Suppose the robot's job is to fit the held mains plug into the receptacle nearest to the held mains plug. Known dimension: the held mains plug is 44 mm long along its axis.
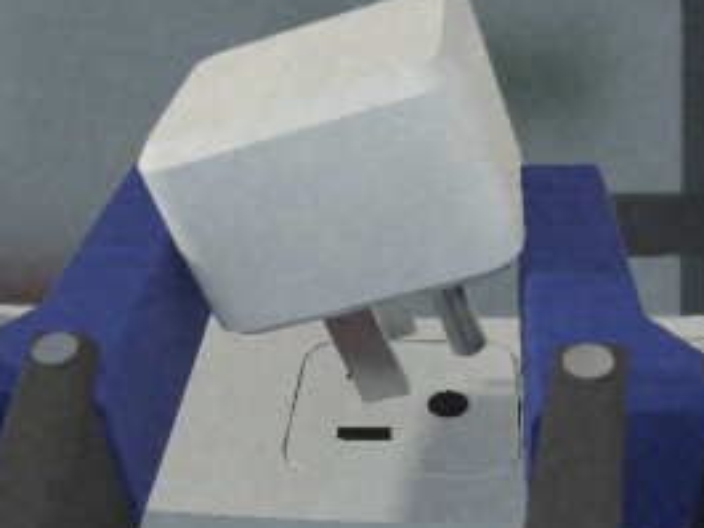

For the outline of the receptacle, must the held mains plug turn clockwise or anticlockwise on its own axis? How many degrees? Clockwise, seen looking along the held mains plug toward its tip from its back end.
0°
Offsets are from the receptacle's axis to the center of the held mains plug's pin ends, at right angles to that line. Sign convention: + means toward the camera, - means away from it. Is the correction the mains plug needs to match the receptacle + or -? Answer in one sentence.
The correction is -.
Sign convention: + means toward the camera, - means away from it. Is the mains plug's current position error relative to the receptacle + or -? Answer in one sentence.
The error is +.
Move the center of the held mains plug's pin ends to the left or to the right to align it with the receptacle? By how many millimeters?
3.4 mm left
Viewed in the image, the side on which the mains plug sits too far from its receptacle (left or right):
Right
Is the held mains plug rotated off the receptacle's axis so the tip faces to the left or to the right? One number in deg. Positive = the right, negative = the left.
17
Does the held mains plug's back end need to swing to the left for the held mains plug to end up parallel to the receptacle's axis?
no
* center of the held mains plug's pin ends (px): (428, 357)
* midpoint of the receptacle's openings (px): (405, 403)
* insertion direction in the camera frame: [0.00, 0.90, 0.44]
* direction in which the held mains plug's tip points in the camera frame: [0.30, 0.85, 0.43]
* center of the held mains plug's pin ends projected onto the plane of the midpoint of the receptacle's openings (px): (430, 408)
